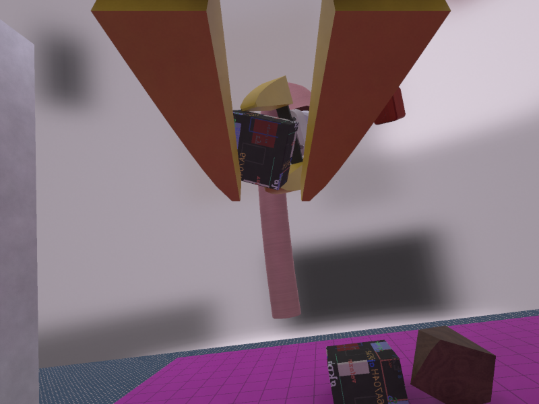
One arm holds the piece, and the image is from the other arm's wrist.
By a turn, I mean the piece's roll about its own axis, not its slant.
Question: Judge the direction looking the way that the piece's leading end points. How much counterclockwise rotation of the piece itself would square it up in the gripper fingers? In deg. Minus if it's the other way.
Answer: -27.4
